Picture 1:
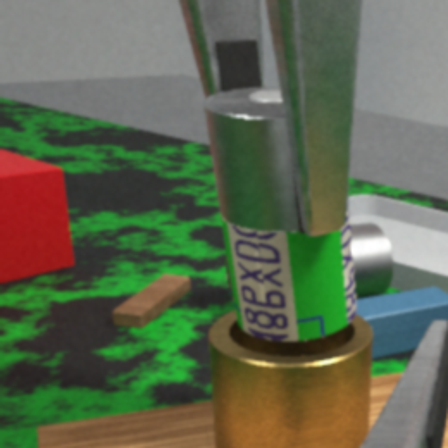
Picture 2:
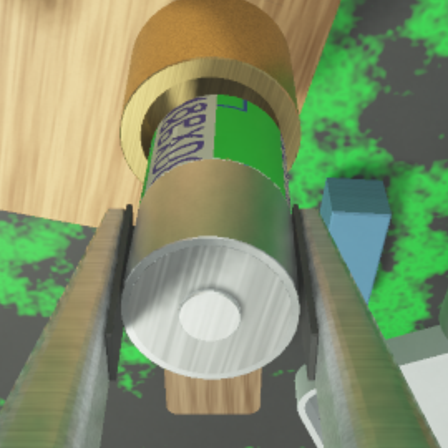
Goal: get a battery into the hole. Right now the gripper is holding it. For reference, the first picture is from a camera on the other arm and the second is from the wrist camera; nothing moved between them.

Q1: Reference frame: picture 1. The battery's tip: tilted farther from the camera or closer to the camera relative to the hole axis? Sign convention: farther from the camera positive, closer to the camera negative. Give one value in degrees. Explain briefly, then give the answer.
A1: If it were straight, the battery would be seen about 67° from end-on
It's seen about 62° from end-on
Its back end leans 67 - 62 = 5° closer to the camera, so its tip points farther from the camera
Answer: 5
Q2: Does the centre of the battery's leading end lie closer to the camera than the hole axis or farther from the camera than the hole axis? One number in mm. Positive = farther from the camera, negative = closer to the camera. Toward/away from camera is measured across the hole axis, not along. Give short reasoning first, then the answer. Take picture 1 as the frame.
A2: Picture 1: tip at (298, 313), hole at (293, 329)
Picture 2: tip at (217, 156), hole at (210, 139)
Let g be the gap along the axis, d the offset away from picture 1's camera, and s the offset to the right in picture 1
s ≈ 1.3 mm
In picture 1 it looks 4.8 mm out along the axis: 0.91 g + 0.42 d = 4.8
In picture 2 it looks 1.9 mm across the axis (right is positive): 0.88 d - 0.47 s = 1.9
Solving: g = 4.0 mm, d = 2.9 mm
Answer: 2.9
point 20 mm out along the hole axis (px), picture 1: (293, 264)
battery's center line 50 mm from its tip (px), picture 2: (211, 277)
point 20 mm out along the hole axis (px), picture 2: (209, 187)
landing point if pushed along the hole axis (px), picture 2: (217, 147)
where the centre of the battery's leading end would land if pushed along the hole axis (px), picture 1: (298, 325)
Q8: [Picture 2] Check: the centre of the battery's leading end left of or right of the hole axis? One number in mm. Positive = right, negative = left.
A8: 1.9
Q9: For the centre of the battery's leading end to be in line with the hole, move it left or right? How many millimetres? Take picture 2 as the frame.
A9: left, 1.9 mm
